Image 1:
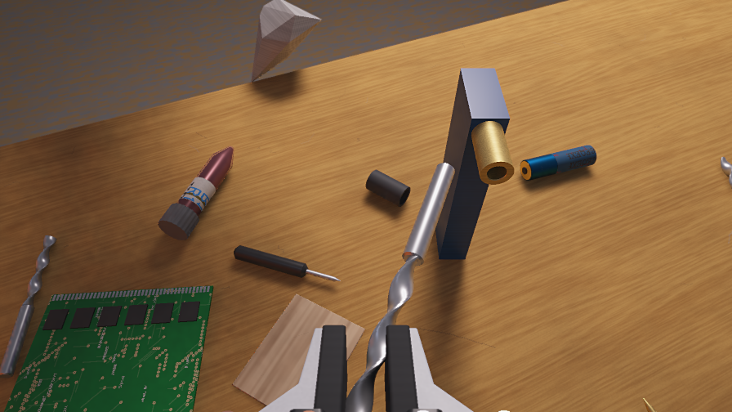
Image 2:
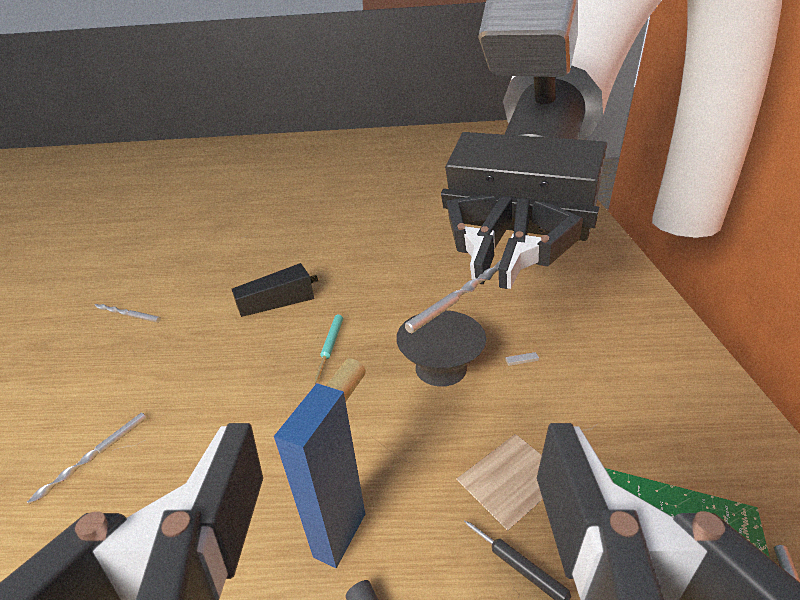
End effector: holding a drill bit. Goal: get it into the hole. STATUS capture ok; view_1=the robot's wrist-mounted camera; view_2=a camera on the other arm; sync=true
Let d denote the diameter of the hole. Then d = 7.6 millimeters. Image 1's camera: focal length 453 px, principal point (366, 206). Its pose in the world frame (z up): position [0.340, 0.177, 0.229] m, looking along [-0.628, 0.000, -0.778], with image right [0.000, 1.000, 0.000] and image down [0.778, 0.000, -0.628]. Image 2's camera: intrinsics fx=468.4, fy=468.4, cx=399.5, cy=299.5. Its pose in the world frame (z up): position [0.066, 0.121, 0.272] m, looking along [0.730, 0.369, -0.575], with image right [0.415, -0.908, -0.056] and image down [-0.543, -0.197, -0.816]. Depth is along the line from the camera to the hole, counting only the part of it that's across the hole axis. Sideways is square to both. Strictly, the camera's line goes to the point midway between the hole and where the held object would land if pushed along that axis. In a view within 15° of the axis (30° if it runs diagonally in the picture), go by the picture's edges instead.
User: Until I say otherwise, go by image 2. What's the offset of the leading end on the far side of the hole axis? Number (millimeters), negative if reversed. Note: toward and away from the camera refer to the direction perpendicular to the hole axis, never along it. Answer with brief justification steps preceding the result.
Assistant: Image 2: leading end at (408, 328), hole at (354, 368)
Image 1: leading end at (445, 168), hole at (497, 173)
Let g be the gap along the axis, d the offset away from image 2's camera, and s the offset to the right in image 2
s ≈ 10.8 mm
In image 2 it looks 32.6 mm out along the axis: 0.8 g - 0.6 d + 0.02 s = 32.6
In image 1 it looks -5.5 mm out along the axis: 0.76 g + 0.65 d + 0.1 s = -5.5
Solving: g = 17.5 mm, d = -30.6 mm
Answer: -30.6

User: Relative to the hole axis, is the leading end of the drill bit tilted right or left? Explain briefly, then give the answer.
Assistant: Leading end at (408, 328)
50 mm back along its center line: (468, 287)
If it were straight, that would be at (442, 279)
The difference has a component of 26.0 px right
At about 1.71 px/mm, that's 26.0 / 1.71 = 15.2 mm
Its back end leans asin(15.2 / 50) = 18° that way, so its leading end points left
Answer: left

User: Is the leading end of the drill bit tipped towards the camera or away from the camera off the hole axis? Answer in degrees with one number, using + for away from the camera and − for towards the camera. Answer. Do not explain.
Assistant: 11
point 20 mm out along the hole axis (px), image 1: (507, 213)
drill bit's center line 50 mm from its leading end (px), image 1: (398, 297)
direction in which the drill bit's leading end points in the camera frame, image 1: [0.35, -0.73, 0.59]
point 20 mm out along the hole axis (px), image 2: (371, 345)
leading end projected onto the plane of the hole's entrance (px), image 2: (394, 349)
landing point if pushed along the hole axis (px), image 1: (440, 132)

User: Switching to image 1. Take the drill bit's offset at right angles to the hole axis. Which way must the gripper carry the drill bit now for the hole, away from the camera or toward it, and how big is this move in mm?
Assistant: Away from the camera, 27.7 mm.

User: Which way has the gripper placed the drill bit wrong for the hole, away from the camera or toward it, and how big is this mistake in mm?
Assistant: Toward the camera, 27.7 mm.
